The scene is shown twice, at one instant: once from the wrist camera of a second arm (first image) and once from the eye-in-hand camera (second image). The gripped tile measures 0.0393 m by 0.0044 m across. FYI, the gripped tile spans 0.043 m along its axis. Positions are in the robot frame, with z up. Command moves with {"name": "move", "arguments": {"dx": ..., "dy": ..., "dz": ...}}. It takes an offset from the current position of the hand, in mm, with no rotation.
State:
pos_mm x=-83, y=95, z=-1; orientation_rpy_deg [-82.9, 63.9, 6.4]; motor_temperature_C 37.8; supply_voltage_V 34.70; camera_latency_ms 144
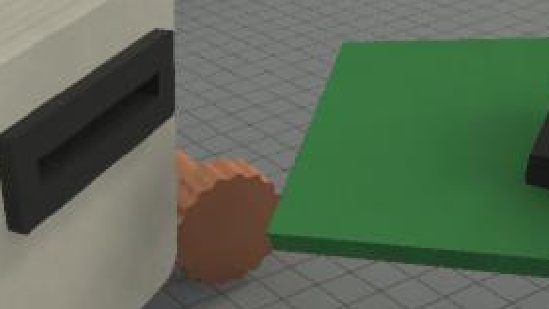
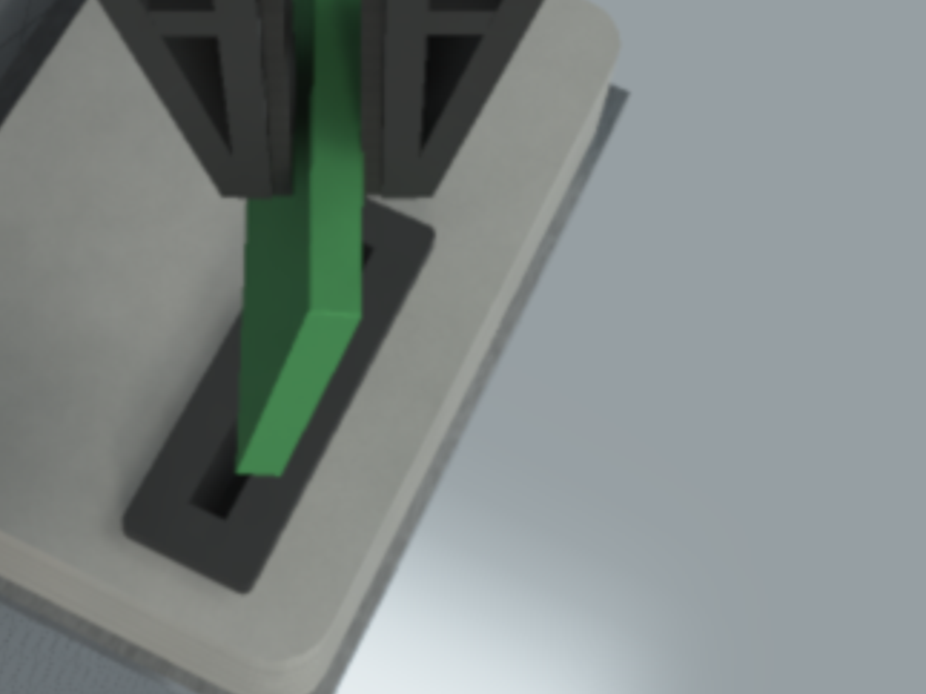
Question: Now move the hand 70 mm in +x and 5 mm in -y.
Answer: {"name": "move", "arguments": {"dx": 70, "dy": -5, "dz": 0}}

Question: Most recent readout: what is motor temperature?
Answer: 37.8 C
